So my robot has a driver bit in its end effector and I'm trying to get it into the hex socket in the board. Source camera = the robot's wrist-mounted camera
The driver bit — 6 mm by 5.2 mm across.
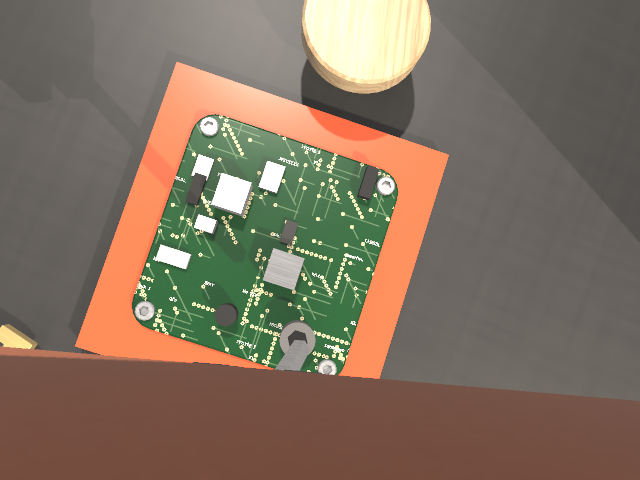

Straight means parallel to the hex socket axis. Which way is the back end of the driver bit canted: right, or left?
It's canted left.
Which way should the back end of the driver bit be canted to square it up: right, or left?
It should be canted right.
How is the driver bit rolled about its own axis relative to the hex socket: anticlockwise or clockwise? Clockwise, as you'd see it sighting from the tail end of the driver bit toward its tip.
anticlockwise
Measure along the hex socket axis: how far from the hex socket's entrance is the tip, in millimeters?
Unclear from nearly end-on: roughly 7 to 26 mm. A look from the side would help.
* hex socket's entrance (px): [297, 340]
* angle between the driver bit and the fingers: 0.0°
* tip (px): [299, 349]
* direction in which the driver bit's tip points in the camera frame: [0.09, -0.02, 1.00]
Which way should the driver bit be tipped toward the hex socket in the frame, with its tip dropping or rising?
dropping
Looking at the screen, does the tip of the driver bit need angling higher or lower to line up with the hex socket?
Lower
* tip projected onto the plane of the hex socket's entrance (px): [297, 340]
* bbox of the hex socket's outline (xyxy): [287, 330, 307, 350]
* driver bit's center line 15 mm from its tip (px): [292, 361]
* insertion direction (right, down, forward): [-0.07, 0.06, 1.00]
